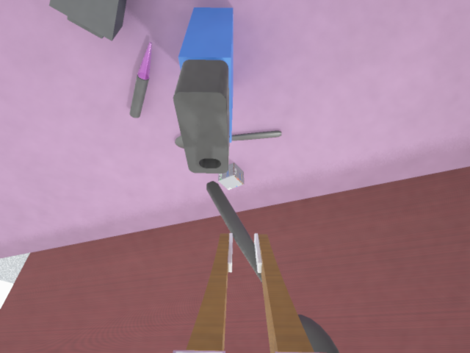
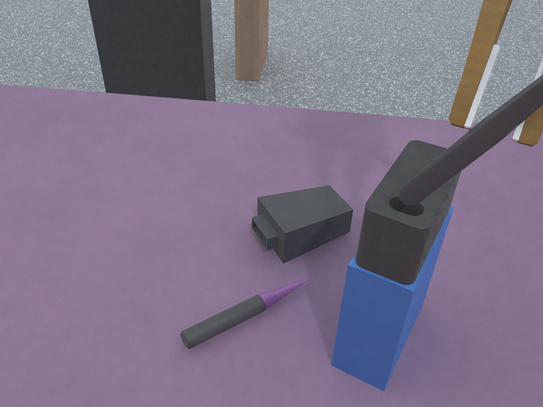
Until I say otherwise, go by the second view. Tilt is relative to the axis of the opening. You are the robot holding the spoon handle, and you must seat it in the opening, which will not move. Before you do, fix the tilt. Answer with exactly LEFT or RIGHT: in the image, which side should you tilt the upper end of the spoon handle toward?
LEFT
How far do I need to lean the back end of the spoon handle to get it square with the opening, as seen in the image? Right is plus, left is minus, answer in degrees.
-28°
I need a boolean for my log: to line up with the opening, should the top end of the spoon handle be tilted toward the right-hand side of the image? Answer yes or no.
no
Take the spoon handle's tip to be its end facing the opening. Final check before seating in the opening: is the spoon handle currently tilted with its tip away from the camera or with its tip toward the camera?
It is tilted with its tip 9° away from the camera.
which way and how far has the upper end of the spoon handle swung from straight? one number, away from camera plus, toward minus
-9°
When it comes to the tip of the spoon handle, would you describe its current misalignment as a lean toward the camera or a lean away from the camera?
Away
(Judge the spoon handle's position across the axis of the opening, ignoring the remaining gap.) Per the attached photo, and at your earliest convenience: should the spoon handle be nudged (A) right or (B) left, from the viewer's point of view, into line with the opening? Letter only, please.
A
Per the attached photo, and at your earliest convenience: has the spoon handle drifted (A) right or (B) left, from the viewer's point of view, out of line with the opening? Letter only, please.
B
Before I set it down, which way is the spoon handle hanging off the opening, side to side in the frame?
Left
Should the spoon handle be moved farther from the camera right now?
Yes
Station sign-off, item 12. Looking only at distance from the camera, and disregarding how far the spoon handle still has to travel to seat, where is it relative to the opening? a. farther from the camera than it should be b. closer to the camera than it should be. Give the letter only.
b
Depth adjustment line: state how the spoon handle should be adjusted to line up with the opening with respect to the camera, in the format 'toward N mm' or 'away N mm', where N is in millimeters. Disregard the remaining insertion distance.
away 10 mm
